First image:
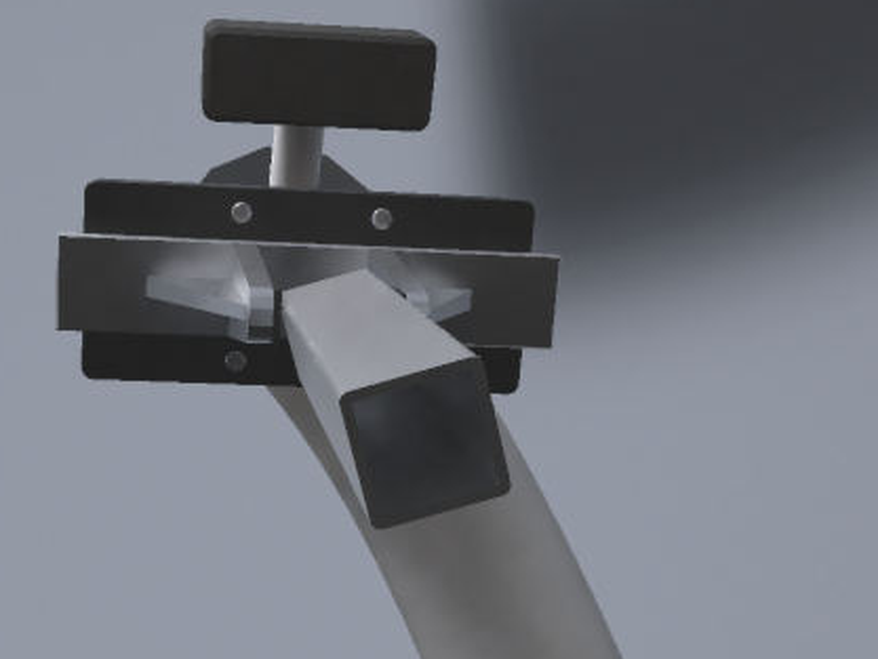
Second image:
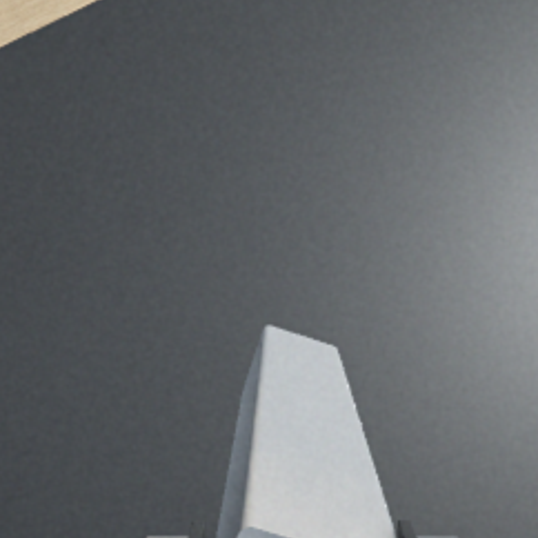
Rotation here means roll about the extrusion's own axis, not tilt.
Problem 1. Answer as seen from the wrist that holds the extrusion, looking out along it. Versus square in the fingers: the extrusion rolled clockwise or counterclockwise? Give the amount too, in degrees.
Clockwise, 18 degrees
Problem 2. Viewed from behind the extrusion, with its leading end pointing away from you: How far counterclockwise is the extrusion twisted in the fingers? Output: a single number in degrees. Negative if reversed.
-18
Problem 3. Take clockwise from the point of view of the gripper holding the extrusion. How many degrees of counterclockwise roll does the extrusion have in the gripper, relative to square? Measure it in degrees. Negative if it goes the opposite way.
-18
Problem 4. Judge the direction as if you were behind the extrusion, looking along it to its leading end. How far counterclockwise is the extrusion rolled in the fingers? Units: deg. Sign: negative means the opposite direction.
-18
